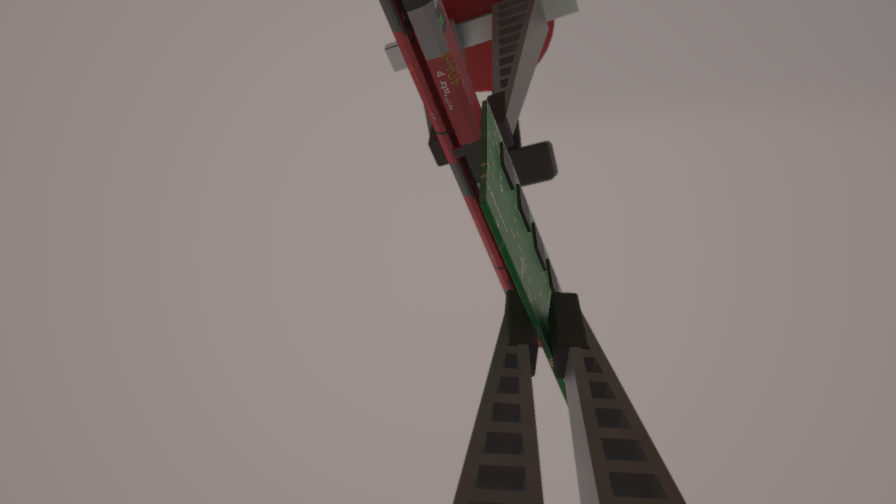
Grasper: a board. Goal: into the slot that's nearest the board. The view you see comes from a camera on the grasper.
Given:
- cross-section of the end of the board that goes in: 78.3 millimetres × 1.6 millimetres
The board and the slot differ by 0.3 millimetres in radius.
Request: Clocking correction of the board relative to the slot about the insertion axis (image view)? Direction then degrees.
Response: CW 3 deg

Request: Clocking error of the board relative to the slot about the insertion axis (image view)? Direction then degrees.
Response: CCW 3 deg

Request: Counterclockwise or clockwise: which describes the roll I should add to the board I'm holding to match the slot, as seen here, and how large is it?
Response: Clockwise, 3°.

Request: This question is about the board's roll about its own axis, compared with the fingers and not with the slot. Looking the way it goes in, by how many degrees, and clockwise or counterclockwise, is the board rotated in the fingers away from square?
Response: It's rotated 24° counterclockwise away from square.

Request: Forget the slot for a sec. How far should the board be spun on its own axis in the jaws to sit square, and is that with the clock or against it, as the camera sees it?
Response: 24 degrees with the clock

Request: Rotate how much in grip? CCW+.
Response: -24°

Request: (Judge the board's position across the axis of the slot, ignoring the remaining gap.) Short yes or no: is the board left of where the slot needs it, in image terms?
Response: No

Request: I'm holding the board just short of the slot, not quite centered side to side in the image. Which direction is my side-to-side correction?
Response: Leftward.

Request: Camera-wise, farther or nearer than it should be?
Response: Nearer

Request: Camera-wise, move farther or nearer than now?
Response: Farther

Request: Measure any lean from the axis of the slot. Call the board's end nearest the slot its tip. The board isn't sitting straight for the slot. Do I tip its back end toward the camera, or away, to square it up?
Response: Away
